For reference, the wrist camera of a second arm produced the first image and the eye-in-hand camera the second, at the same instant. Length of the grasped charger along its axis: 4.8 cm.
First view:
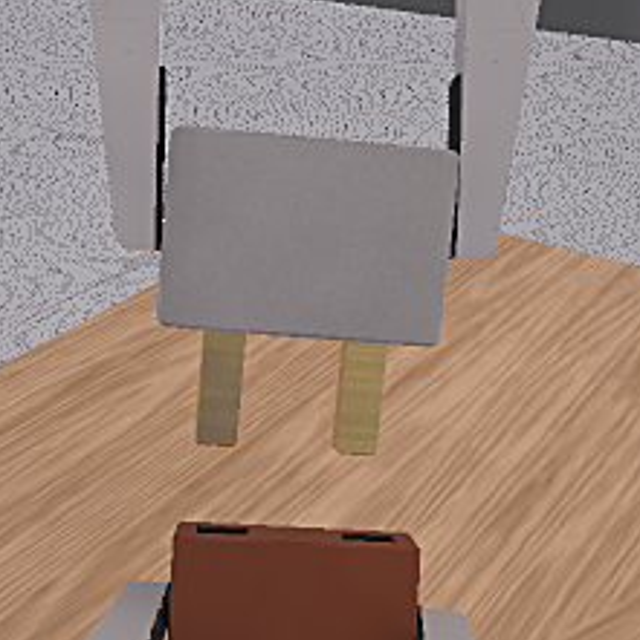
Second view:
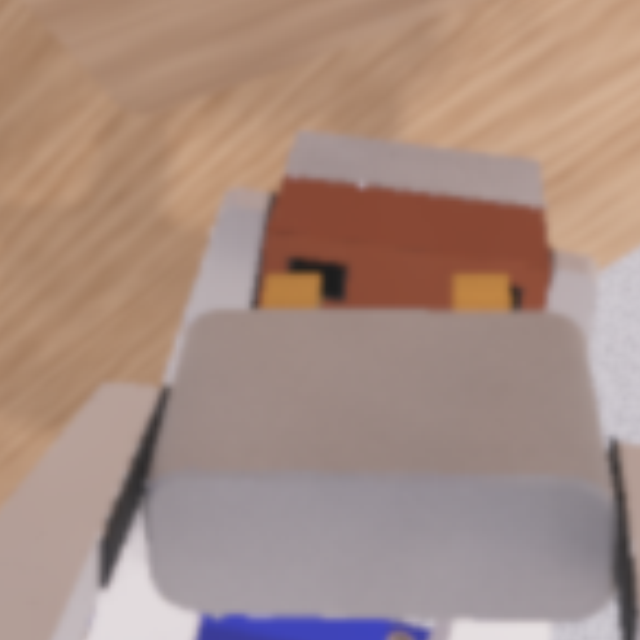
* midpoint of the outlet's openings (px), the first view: (295, 533)
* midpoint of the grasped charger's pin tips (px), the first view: (284, 448)
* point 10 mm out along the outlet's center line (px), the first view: (298, 468)
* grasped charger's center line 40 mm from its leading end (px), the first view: (308, 192)
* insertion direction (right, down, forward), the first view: [-0.04, 1.00, 0.02]
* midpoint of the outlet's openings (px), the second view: (402, 291)
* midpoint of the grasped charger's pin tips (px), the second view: (386, 286)
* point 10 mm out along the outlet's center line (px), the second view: (398, 326)
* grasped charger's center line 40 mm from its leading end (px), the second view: (379, 497)
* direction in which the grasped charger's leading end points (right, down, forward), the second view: [0.11, -0.35, 0.93]
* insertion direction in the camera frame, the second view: [0.14, -0.26, 0.95]
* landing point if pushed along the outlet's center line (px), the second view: (391, 245)
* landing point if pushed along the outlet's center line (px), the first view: (281, 525)

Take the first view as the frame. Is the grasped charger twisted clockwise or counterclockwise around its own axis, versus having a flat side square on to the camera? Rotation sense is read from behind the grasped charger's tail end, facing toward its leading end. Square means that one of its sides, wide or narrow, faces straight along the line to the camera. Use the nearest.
counterclockwise

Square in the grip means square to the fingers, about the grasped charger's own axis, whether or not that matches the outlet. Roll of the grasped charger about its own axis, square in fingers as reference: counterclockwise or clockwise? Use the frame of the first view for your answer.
counterclockwise

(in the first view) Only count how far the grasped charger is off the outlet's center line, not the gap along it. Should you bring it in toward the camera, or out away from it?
In toward the camera

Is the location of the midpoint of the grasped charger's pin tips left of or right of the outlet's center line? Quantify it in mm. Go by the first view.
left, 2 mm

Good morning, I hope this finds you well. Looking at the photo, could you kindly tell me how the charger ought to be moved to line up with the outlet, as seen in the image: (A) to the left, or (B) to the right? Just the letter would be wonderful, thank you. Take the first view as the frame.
B

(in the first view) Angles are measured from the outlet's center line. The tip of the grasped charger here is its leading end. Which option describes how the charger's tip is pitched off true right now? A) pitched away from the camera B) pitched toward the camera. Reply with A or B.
A

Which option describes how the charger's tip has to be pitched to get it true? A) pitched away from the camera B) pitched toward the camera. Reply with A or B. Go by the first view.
B

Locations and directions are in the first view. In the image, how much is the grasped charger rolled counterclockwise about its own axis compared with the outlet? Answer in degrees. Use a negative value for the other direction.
7

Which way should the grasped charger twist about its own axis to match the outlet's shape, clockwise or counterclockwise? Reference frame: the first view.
clockwise

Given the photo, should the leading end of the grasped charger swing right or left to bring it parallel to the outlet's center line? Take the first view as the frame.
right

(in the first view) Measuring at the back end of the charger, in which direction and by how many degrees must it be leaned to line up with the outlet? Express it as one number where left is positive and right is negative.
+3°

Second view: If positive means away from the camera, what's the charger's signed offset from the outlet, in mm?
-6 mm

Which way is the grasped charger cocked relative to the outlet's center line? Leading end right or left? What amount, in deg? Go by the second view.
left, 2 degrees
